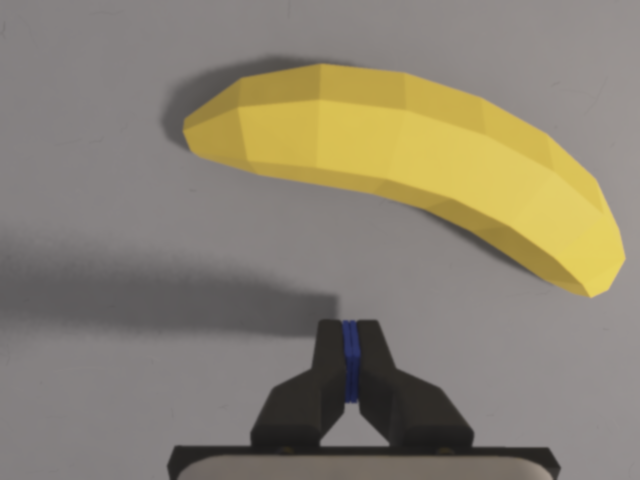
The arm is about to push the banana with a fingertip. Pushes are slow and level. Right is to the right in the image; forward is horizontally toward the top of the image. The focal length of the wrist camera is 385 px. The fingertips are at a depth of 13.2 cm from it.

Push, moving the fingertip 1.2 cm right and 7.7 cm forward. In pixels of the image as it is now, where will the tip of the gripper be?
(401, 105)

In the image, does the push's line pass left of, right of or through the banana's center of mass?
Left of it

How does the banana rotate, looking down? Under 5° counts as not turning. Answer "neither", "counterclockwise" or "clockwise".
clockwise

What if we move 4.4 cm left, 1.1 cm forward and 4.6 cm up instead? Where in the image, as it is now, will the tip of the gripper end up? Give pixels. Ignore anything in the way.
(162, 437)

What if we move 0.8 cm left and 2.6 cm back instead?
(324, 400)

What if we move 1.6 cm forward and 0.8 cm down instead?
(347, 290)
